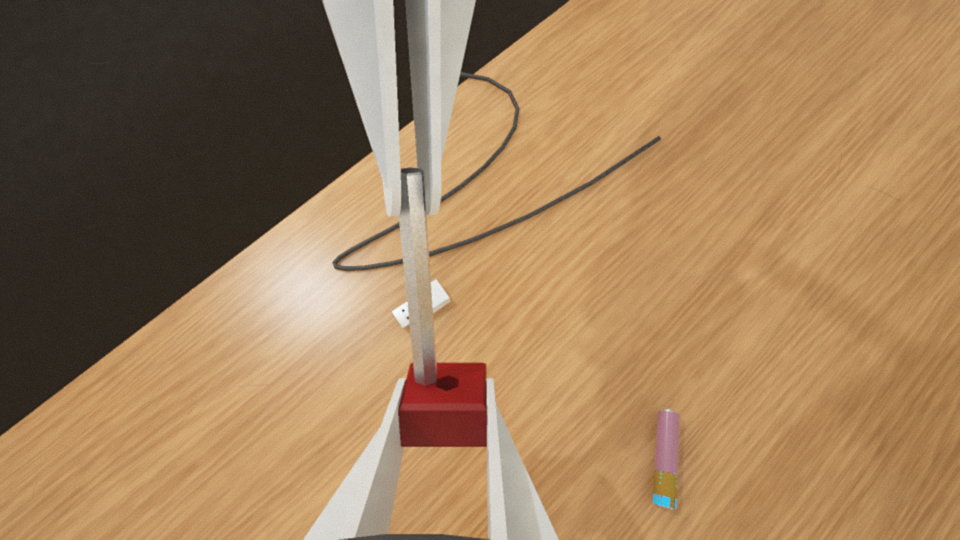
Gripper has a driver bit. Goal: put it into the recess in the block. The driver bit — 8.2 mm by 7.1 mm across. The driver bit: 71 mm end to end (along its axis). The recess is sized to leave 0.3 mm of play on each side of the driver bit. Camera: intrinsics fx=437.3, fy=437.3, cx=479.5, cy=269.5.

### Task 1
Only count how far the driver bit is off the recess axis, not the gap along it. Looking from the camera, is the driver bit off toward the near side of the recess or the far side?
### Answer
Far side
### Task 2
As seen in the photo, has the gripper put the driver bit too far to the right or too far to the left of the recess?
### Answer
It has put it too far to the left.
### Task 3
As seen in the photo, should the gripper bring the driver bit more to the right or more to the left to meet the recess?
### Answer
It should bring it more to the right.
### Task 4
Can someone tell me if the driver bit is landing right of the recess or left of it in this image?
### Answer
It's landing left of it.
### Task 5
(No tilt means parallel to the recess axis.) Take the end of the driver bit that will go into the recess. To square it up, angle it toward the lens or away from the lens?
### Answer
Toward the lens
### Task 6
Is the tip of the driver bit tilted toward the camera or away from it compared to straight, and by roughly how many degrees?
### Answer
Away from the camera, 6°
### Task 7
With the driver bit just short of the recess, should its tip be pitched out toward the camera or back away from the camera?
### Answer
Out toward the camera
